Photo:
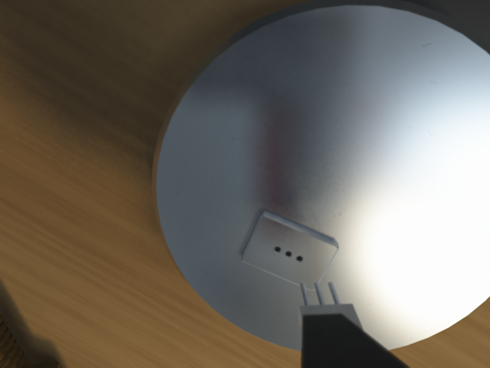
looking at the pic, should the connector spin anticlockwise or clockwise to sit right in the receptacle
clockwise

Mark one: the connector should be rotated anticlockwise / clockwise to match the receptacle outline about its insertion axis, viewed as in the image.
clockwise

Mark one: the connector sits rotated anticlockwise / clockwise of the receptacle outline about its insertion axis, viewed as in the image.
anticlockwise

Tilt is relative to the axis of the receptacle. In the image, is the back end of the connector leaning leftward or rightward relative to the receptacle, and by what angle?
Rightward, 8°

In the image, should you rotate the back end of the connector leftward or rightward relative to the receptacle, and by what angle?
Leftward, 8°

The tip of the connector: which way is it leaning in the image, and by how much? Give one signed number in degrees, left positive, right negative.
8°

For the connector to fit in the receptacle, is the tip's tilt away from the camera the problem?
No

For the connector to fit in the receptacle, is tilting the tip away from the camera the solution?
Yes

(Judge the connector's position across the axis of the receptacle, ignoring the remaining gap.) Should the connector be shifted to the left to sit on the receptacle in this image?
Yes

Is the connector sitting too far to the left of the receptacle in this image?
No
